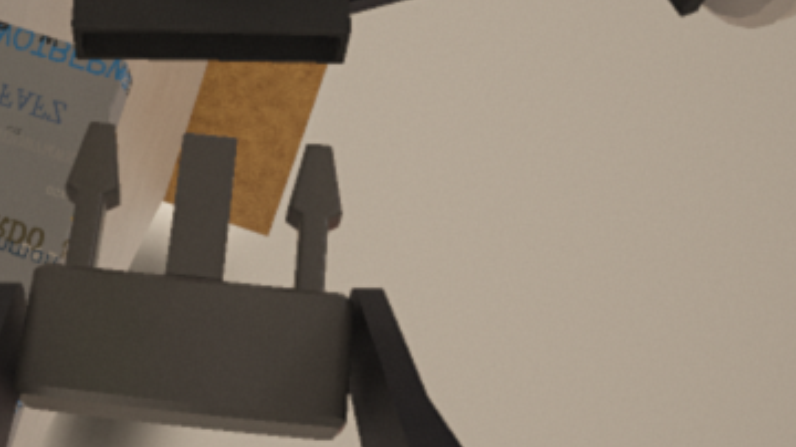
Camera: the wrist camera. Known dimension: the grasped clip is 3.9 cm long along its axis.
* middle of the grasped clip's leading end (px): [210, 143]
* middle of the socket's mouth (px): [211, 45]
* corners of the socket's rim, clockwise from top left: [80, 31], [342, 36], [336, 60], [83, 56]
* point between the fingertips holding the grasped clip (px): [186, 315]
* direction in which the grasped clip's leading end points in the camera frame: [0.11, -0.89, 0.44]
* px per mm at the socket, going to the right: 7.0
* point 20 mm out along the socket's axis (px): [210, 168]
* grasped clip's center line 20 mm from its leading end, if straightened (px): [209, 279]
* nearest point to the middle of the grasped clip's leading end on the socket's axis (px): [210, 143]
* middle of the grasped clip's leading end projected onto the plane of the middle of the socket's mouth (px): [210, 46]
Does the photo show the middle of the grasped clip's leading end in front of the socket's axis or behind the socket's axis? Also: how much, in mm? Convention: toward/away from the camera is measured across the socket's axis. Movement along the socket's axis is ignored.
0 mm
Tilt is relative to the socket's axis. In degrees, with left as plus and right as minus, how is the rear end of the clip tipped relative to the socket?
+5°
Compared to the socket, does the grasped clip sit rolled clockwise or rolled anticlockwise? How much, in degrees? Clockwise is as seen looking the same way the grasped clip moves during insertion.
0°
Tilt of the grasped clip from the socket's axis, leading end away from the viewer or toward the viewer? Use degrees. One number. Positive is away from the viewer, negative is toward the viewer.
0
